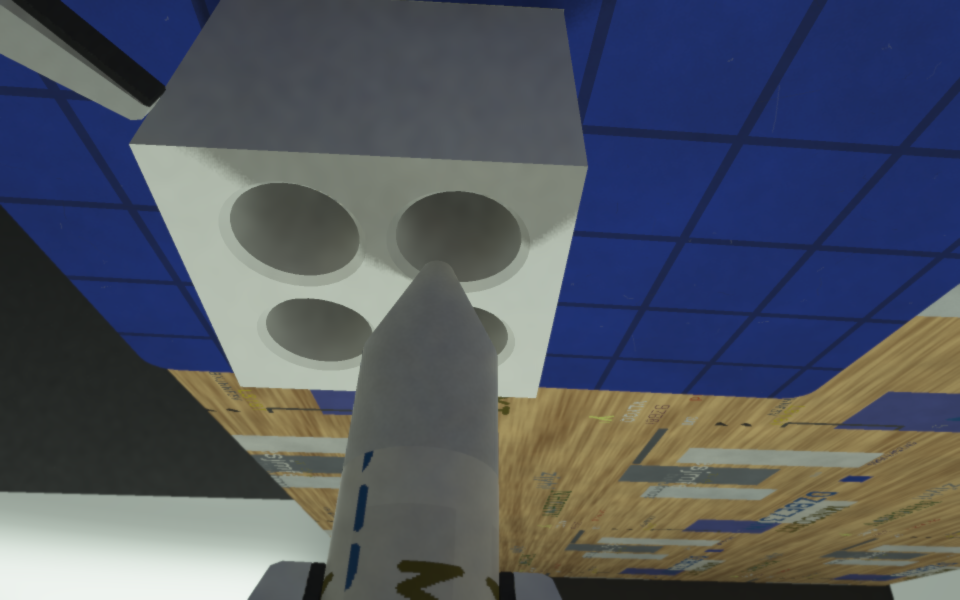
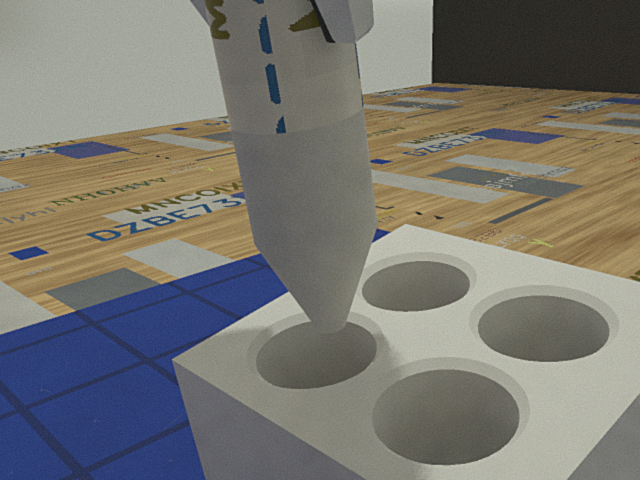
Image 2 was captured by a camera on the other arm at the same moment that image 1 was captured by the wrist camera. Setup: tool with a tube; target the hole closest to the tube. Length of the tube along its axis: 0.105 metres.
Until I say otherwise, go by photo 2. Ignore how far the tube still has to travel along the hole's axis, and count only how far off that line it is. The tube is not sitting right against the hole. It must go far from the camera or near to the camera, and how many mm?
Far from the camera, by 2 mm.
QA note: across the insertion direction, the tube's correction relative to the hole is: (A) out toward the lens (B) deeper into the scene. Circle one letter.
B
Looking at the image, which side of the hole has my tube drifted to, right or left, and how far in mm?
Right, 5 mm
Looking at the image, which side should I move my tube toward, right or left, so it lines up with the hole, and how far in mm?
Left, 5 mm
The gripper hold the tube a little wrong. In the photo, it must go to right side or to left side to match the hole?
Left side
